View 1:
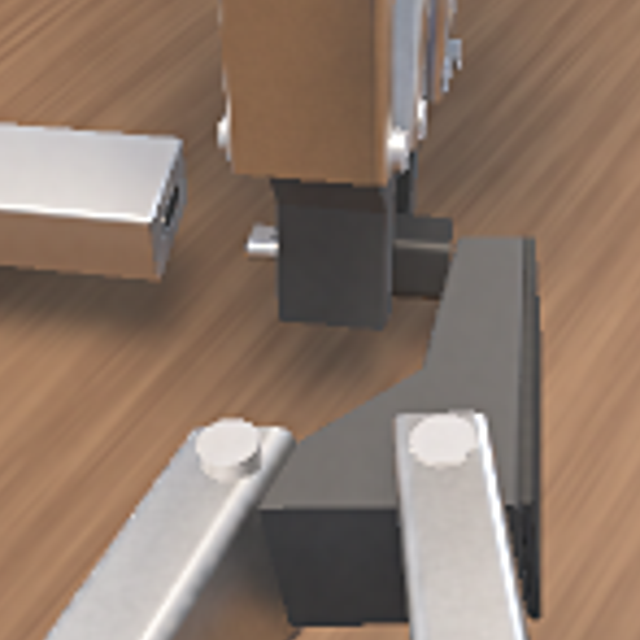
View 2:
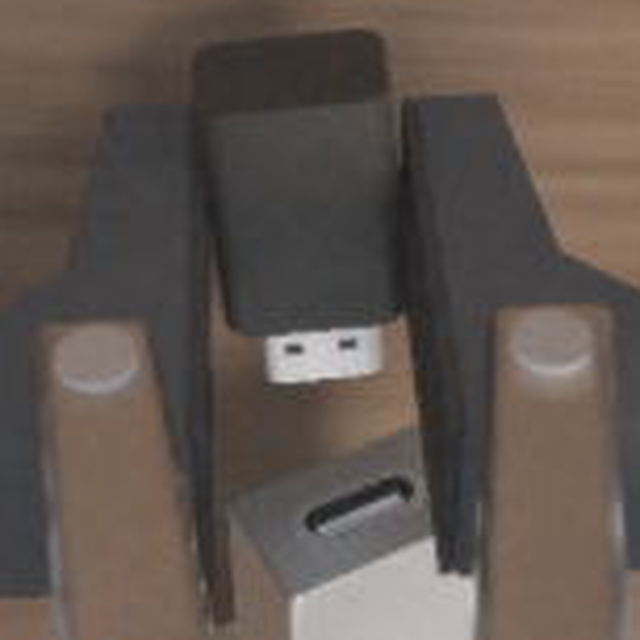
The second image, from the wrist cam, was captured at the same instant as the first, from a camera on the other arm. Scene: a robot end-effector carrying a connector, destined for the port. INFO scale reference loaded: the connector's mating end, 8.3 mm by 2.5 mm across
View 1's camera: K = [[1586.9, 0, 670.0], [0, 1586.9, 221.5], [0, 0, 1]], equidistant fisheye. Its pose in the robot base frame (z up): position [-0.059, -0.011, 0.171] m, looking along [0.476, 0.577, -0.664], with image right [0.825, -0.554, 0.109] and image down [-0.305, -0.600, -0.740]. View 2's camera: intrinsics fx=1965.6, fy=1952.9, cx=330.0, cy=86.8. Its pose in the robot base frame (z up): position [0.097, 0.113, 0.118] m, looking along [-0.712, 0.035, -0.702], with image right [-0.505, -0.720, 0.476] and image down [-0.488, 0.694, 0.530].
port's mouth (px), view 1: (170, 209)
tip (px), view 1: (250, 241)
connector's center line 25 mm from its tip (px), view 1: (443, 258)
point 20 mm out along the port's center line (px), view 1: (324, 222)
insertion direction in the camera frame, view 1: [-0.99, -0.09, -0.07]
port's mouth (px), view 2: (359, 506)
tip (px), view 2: (324, 368)
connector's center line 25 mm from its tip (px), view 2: (291, 81)
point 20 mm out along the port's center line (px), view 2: (359, 303)
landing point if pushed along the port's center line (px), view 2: (325, 465)
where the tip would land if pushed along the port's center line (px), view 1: (175, 234)
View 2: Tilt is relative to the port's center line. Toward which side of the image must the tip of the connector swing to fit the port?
Left
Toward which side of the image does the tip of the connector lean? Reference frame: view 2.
Right
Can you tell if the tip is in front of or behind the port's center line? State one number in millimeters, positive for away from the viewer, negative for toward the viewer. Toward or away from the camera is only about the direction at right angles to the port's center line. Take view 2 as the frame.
+3.9
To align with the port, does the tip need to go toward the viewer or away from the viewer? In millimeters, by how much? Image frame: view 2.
toward, 3.9 mm
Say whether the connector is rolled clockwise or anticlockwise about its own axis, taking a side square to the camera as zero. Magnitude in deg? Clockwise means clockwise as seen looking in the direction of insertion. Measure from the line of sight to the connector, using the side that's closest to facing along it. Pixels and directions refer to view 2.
clockwise, 1°
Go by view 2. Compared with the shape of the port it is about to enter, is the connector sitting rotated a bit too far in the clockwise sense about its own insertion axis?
Yes
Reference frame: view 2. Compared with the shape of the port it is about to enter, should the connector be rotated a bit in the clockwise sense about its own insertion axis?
No
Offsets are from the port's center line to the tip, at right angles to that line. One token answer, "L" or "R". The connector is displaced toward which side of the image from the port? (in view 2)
L
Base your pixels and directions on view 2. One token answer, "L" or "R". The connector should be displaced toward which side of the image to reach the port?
R
